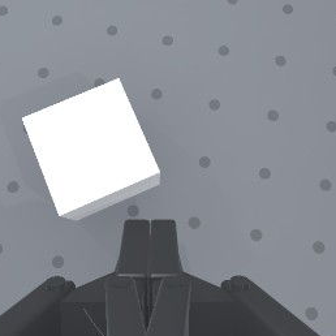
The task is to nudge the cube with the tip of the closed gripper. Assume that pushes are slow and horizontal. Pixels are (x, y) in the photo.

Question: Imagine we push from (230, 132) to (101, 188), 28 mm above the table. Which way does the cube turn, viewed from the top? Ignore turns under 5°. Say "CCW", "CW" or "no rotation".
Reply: CW
